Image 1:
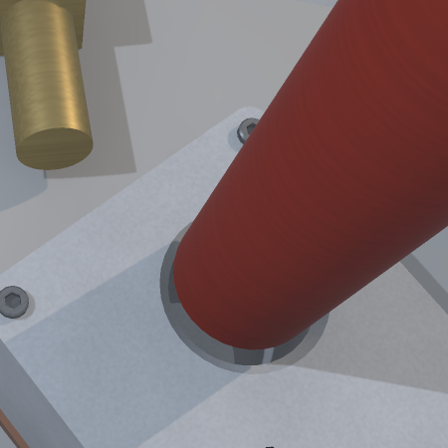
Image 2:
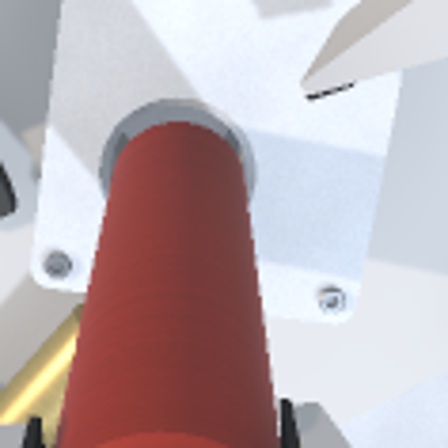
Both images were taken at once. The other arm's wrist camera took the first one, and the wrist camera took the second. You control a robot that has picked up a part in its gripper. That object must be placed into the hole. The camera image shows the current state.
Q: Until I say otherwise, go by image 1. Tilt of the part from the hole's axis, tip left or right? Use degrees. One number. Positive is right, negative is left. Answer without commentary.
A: -0.9
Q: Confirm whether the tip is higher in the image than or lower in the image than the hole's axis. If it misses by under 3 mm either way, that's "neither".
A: neither
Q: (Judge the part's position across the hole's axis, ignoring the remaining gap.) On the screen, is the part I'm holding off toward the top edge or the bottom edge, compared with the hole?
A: top
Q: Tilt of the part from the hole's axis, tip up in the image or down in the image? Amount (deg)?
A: down, 0.9 deg
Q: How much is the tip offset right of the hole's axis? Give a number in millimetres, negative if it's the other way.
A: -1.0
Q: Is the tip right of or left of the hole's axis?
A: left
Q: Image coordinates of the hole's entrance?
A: (245, 288)
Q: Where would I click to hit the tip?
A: (244, 279)
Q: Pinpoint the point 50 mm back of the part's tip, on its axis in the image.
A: (375, 142)
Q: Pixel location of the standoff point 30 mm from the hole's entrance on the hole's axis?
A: (307, 225)
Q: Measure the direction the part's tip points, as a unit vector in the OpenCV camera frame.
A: [-0.10, 0.31, 0.94]
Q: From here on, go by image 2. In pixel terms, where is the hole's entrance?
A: (177, 174)
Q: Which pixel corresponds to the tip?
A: (178, 184)
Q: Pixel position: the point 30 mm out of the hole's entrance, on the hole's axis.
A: (179, 224)
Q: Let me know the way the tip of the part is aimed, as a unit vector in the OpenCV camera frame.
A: [-0.02, -0.29, 0.96]
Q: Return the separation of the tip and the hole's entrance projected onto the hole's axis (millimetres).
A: 2.8 mm
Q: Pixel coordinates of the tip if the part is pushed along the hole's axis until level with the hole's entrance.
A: (178, 180)
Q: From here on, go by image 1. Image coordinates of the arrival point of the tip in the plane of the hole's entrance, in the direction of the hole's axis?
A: (240, 284)
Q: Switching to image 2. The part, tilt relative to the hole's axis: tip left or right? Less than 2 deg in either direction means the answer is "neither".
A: neither
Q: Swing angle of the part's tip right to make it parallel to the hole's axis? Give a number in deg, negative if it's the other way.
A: -1.3
